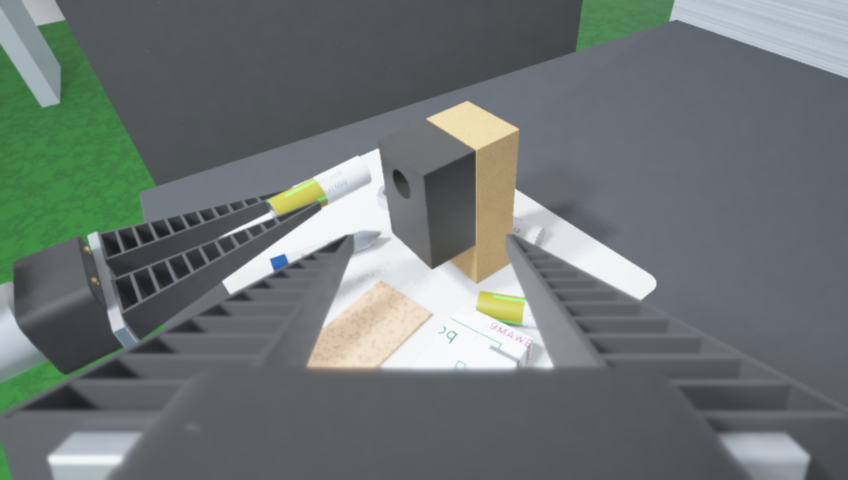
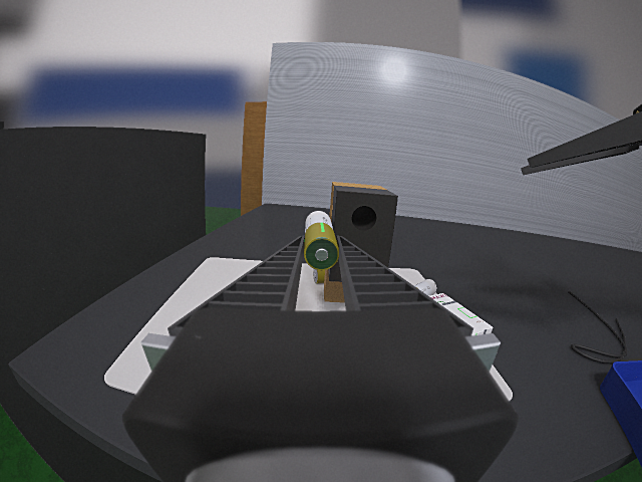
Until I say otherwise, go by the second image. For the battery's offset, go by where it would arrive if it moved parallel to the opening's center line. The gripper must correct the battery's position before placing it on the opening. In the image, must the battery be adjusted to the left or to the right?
To the right
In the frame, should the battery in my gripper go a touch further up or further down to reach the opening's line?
up
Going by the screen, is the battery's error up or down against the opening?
The error is down on the screen.
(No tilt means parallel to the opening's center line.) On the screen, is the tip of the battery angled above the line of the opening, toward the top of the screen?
Yes
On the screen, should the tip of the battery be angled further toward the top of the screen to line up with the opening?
No
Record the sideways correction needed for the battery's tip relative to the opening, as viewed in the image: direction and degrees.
Right, 2°
